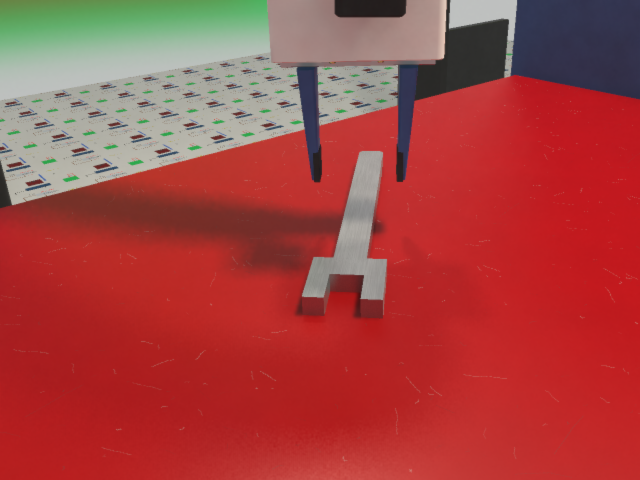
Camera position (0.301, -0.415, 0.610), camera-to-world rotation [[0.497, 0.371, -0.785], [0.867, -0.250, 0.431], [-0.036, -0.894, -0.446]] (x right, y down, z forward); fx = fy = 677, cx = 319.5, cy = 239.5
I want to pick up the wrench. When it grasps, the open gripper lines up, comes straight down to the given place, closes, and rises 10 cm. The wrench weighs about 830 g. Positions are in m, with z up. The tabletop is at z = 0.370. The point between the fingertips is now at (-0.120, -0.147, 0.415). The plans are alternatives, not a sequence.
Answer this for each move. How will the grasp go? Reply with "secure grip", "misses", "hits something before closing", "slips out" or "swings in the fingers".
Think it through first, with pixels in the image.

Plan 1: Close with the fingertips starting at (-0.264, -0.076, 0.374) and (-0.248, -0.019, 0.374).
Open fingertips: (341, 158) and (395, 152)
Their height above the table: 0.004 m
Way in: clear.
Between the pads: nothing. They close 0.004 m to the side of it.
Answer: misses

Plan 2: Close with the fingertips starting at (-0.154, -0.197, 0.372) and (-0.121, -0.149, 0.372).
Open fingertips: (285, 226) and (356, 226)
Their height above the table: 0.002 m
Way in: a finger hits the wrench at (361, 219).
Answer: hits something before closing

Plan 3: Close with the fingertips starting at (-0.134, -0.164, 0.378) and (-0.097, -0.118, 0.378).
Open fingertips: (332, 218) and (405, 221)
Their height above the table: 0.008 m
Way in: clear.
The fingers overlap it by 0.006 m from their tips.
Width at the pads: 0.023 m
Once gripped, the pads press on it head-on.
Weight: about 830 g
Center of mass: (358, 222), 0.003 m horizontally from the middle of where it's gripped
The pads can hold that.
Answer: secure grip

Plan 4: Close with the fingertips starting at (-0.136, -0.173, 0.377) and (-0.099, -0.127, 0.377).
Open fingertips: (322, 222) and (394, 224)
Their height above the table: 0.007 m
Way in: clear.
The fingers overlap it by 0.007 m from their tips.
Width at the pads: 0.023 m
Once gripped, the pads press on it head-on.
Weight: about 830 g
Center of mass: (358, 222), 0.002 m horizontally from the middle of where it's gripped
The pads can hold that.
Answer: secure grip

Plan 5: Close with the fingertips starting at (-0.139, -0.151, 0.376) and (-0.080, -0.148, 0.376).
Open fingertips: (342, 215) and (386, 240)
Their height above the table: 0.006 m
Way in: a finger hits the wrench at (346, 205).
Answer: hits something before closing

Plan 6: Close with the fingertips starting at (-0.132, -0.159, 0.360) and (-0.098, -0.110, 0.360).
Open fingertips: (340, 238) and (411, 238)
Their height above the table: -0.010 m
Way in: a finger hits the table at (418, 233).
Answer: hits something before closing
